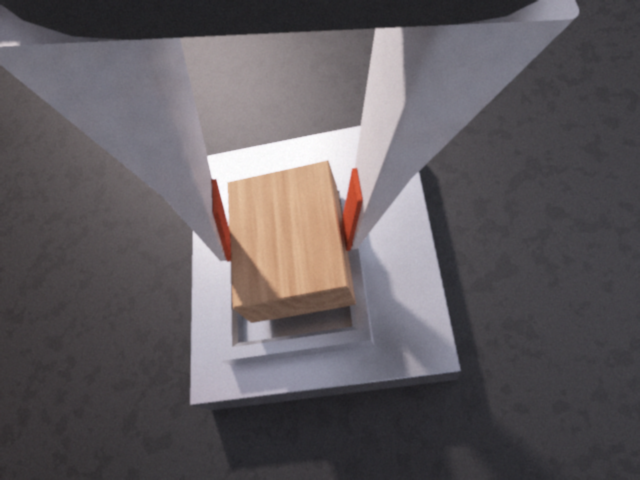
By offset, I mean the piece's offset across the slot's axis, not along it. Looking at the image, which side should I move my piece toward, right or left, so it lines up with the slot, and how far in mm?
Left, 4.3 mm
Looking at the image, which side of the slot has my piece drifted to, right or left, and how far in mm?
Right, 4.3 mm
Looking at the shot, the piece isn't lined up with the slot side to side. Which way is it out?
Right
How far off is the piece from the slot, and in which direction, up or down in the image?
4.4 mm up
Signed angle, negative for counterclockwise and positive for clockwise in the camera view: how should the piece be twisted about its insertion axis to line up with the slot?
1.7°
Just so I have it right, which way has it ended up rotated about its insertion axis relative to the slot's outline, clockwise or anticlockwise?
Anticlockwise
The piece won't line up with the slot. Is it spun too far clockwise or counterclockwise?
It's spun 1.7° too far counterclockwise.
